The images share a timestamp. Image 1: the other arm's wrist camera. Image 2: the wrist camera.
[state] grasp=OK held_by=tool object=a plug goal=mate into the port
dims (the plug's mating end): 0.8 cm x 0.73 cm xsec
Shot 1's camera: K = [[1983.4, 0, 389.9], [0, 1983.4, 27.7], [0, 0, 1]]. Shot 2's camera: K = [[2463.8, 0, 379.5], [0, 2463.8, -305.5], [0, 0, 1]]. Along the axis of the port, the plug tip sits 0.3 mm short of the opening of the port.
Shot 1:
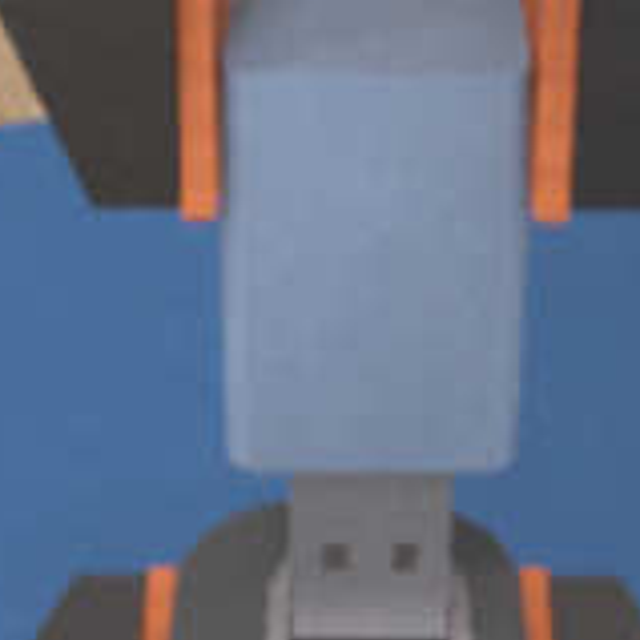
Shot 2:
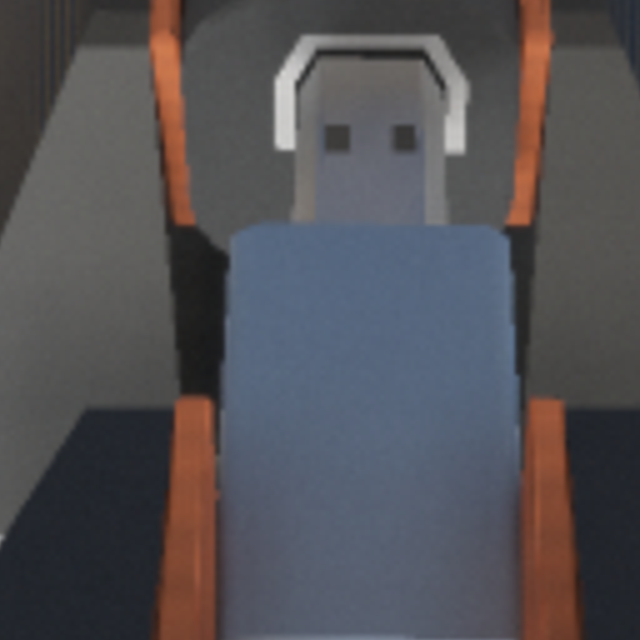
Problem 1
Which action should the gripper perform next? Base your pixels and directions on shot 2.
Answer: It's lined up and straight, so push it straight in.
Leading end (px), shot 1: (368, 592)
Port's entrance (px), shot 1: (368, 597)
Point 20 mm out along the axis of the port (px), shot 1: (372, 284)
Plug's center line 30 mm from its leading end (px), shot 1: (375, 98)
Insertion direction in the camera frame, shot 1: [-0.02, 0.89, 0.45]
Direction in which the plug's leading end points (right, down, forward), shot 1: [-0.02, 0.89, 0.45]
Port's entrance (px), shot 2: (370, 93)
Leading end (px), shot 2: (370, 98)
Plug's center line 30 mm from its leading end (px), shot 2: (369, 610)
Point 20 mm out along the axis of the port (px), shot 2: (369, 412)
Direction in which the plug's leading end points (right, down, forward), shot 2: [0.00, -0.66, 0.75]
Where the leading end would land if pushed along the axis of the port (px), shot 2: (370, 93)
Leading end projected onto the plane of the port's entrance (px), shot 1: (368, 597)
